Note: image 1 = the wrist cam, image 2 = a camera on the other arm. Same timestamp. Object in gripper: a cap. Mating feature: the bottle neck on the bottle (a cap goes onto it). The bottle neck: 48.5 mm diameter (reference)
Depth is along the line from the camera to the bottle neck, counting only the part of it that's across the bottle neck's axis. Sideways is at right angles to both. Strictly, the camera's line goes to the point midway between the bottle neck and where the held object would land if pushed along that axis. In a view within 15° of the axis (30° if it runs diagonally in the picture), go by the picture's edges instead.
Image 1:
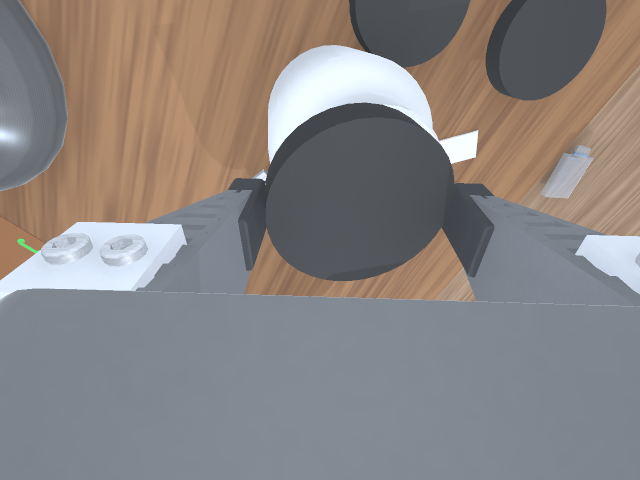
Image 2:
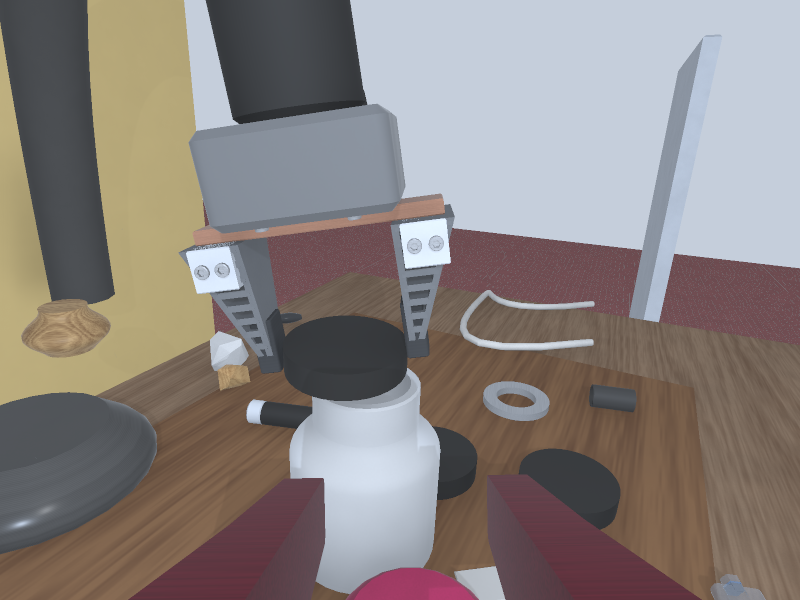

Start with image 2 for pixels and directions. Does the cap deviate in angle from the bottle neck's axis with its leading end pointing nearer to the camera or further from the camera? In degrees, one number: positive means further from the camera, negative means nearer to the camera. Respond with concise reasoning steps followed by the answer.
Leading end at [346, 366]
10 mm back along its center line: [346, 346]
If it were straight, that would be at [346, 345]
The difference has a component of 0.6 px nearer to the camera
At about 0.96 px/mm, that's 0.6 / 0.96 = 0.6 mm
Its tail end leans asin(0.6 / 10) = 3° that way, so its leading end points further from the camera
Answer: 3
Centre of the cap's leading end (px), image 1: [351, 193]
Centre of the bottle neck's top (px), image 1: [373, 182]
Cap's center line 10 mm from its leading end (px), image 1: [359, 210]
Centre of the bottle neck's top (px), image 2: [366, 381]
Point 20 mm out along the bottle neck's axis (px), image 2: [367, 339]
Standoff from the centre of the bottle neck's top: 6.7 mm
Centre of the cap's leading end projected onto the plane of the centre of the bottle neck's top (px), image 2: [346, 379]
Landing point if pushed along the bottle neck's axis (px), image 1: [347, 183]
